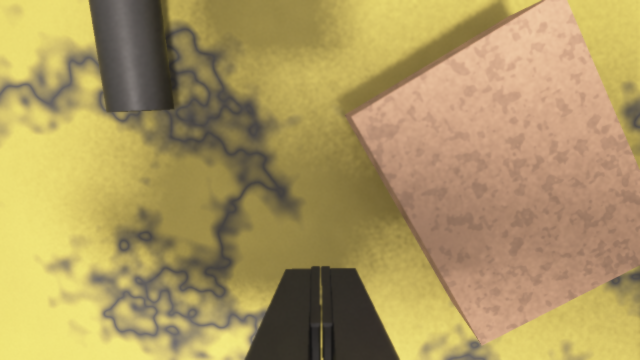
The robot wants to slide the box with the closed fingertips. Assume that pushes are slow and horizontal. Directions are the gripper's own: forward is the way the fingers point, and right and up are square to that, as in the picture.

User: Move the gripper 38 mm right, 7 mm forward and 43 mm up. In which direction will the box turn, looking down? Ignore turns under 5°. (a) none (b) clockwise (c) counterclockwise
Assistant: b

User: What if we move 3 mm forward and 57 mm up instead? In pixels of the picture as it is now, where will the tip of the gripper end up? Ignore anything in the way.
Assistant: [317, 60]

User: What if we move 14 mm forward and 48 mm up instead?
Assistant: [318, 98]

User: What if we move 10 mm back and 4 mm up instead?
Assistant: [321, 297]

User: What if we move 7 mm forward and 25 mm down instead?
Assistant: [321, 338]
